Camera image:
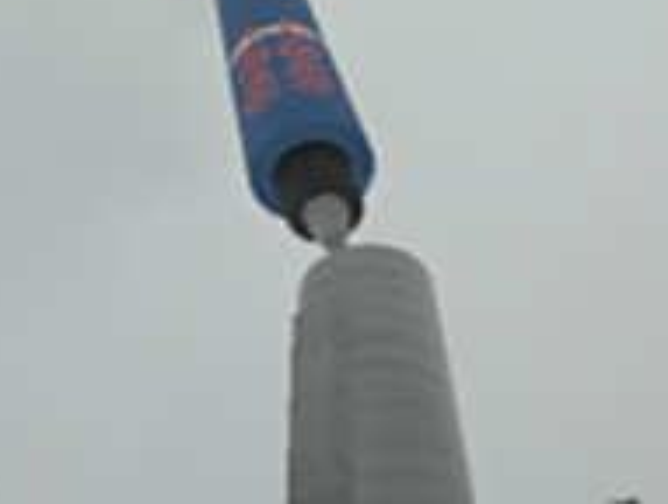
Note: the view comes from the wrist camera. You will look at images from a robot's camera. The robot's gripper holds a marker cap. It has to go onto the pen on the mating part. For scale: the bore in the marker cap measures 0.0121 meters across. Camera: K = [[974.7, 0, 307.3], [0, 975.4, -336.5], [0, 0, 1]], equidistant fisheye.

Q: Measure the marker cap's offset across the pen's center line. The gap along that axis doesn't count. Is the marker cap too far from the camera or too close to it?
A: Too far from the camera, by 1.0 mm.

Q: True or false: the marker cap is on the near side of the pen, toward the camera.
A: False

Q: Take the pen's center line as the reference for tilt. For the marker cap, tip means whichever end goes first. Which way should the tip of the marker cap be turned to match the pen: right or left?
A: Left

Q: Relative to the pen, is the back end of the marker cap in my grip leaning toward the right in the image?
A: No

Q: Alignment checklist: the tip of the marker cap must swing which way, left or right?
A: left

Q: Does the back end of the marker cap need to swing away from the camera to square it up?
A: Yes

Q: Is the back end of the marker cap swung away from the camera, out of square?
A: No

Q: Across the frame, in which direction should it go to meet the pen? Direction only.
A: left

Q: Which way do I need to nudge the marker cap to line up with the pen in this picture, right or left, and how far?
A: Left, 1.4 mm

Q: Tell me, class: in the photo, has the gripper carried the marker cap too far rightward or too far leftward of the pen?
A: It has carried it too far rightward.
